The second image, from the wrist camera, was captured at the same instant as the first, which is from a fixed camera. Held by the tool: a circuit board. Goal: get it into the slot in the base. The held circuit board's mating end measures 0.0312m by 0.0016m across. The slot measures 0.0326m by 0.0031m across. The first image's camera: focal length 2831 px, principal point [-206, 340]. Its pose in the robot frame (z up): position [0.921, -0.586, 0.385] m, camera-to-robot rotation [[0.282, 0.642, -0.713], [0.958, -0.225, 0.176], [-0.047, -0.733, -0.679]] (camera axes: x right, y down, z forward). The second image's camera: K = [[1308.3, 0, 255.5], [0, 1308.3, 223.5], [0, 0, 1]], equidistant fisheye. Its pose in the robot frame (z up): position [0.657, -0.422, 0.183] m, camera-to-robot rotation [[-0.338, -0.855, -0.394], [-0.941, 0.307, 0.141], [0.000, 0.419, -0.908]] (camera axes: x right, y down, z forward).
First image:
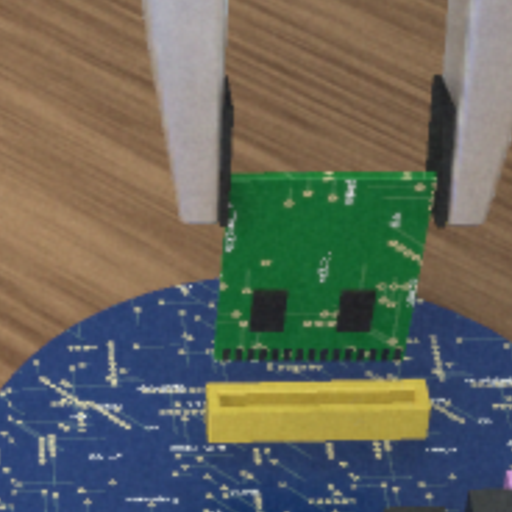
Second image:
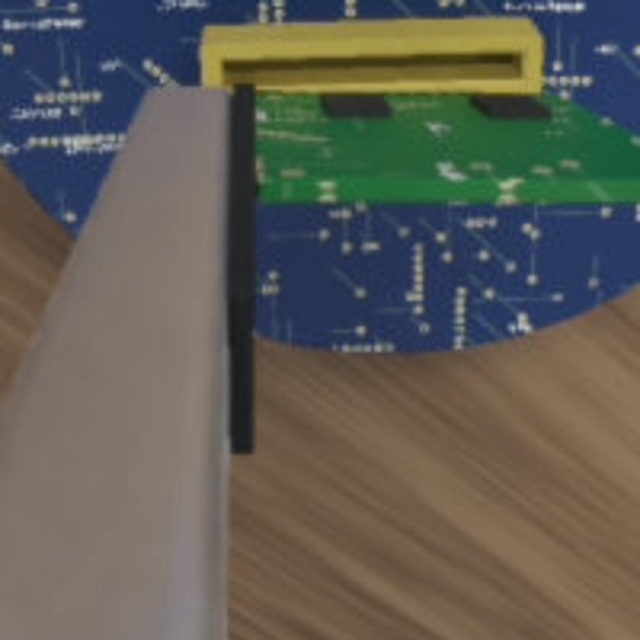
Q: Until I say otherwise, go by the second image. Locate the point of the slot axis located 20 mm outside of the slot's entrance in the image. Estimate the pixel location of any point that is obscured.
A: [391, 137]
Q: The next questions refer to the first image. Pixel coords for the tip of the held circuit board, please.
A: [307, 357]
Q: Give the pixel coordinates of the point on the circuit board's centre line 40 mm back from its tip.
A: [327, 212]
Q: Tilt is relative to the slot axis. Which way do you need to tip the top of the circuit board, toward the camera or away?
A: away
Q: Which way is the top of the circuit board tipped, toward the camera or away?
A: toward
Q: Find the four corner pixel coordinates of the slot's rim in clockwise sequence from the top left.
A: [219, 392], [414, 388], [416, 400], [221, 404]
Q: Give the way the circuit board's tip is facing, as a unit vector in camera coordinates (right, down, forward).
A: [0.07, 0.57, 0.82]
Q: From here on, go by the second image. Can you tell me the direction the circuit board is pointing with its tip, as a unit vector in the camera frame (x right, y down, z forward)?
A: [-0.01, -0.21, 0.98]
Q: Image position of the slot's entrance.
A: [373, 71]
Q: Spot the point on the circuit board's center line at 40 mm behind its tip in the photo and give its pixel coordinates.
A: [473, 166]
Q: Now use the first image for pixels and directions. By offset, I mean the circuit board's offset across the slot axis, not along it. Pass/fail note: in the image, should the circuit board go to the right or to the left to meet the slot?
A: To the right
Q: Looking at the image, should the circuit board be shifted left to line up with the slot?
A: No
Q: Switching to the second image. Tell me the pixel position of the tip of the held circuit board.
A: [403, 98]
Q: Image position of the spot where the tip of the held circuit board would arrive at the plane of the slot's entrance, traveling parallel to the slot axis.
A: [394, 71]
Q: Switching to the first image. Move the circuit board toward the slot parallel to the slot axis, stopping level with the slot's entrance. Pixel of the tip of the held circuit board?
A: [303, 396]
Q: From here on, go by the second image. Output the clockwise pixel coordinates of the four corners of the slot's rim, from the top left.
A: [220, 62], [522, 54], [522, 80], [222, 89]
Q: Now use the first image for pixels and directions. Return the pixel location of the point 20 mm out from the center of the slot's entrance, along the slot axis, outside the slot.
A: [327, 309]
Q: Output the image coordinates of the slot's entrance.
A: [317, 396]
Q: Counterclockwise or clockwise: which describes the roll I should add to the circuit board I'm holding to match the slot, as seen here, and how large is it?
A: Counterclockwise, 2°.
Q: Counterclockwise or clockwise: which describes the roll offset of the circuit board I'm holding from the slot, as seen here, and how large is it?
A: Clockwise, 2°.
